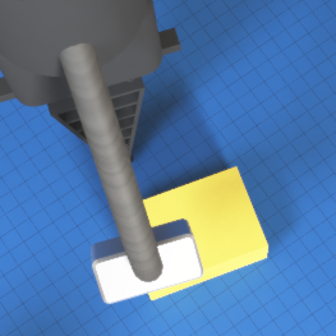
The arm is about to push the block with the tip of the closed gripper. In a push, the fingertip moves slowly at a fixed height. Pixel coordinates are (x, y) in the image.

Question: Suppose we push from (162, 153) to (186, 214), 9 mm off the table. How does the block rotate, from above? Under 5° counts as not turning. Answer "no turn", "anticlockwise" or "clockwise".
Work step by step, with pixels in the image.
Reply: In the image, it goes mostly down.
The center of mass is at (193, 234).
The push's line passes through the center of mass.
Pushing down, through the center of mass, slides it with almost no turn.
Answer: no turn
